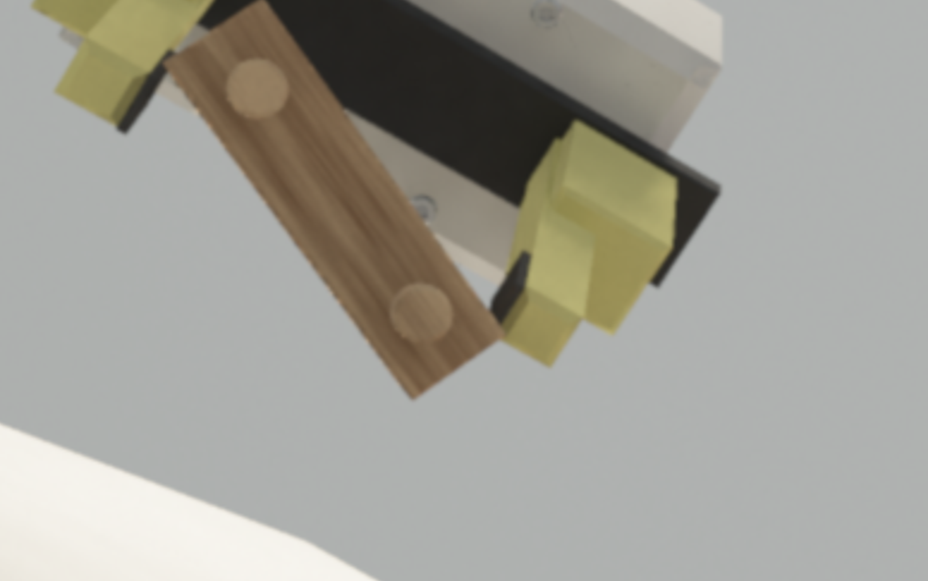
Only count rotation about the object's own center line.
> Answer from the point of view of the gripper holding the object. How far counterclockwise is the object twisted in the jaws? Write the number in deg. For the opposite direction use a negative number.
25
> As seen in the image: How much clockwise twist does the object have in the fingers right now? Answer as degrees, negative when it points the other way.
25
